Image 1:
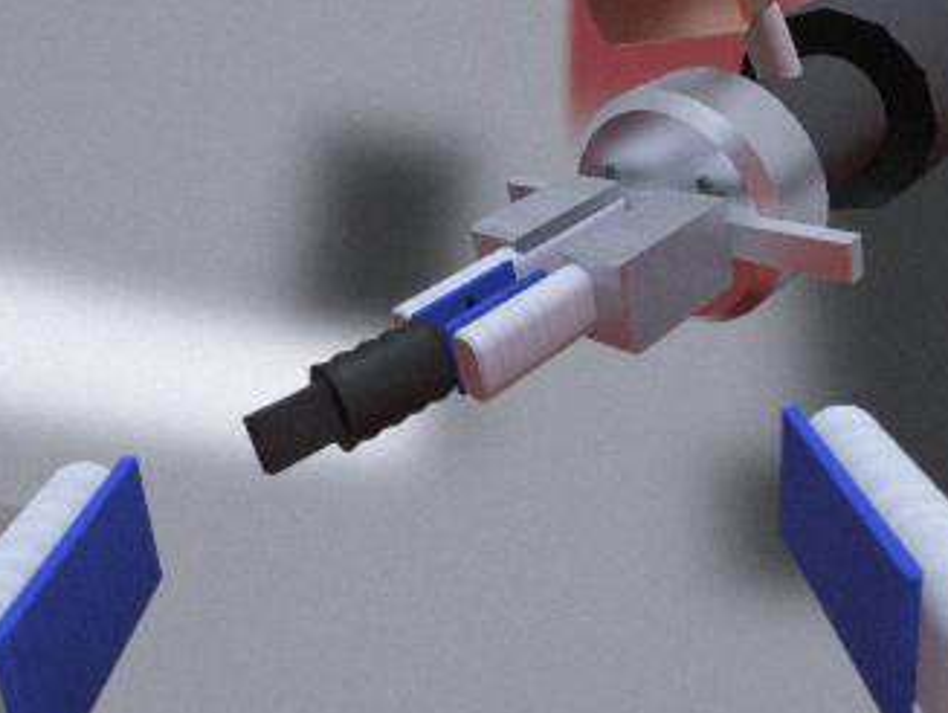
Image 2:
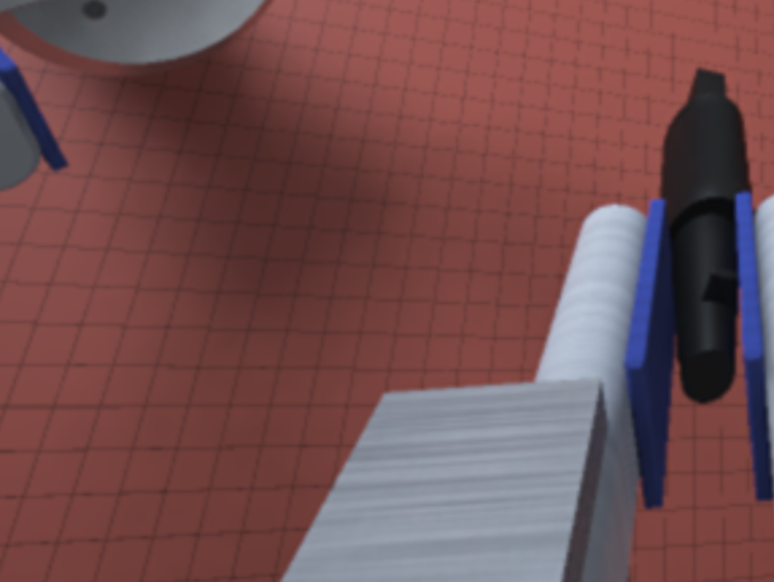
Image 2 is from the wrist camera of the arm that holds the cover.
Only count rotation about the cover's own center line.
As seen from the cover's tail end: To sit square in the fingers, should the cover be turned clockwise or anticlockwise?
anticlockwise

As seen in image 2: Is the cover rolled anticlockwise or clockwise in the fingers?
clockwise

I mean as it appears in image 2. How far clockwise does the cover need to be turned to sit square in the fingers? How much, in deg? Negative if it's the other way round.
-21
